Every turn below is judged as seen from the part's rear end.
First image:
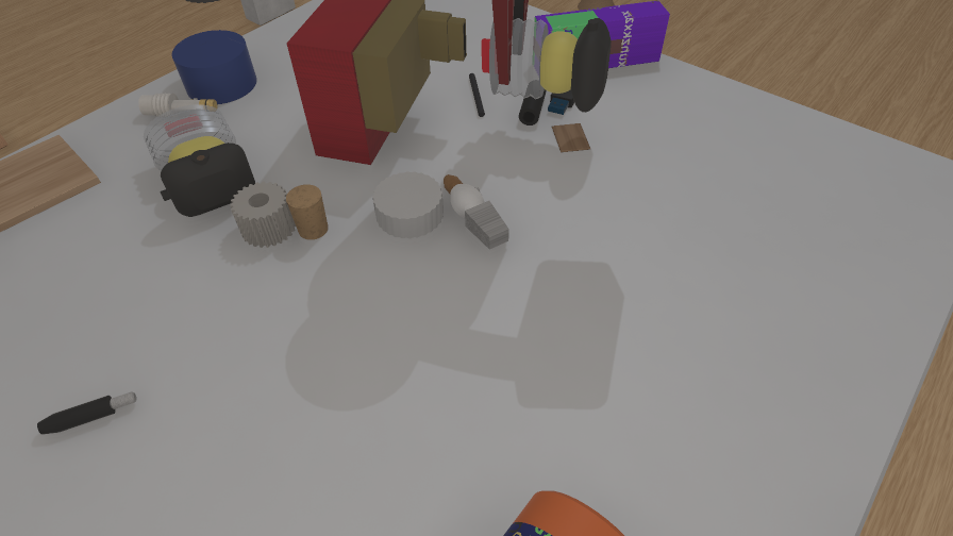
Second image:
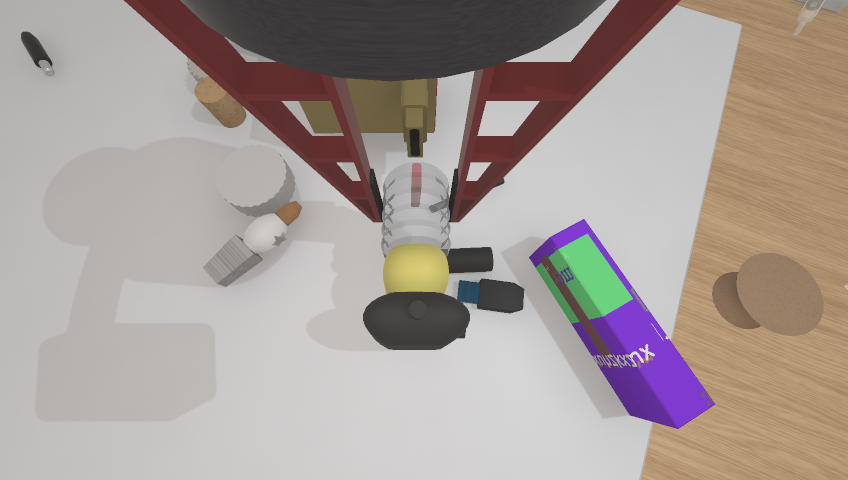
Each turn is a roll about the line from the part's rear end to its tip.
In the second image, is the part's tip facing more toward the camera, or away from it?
Away
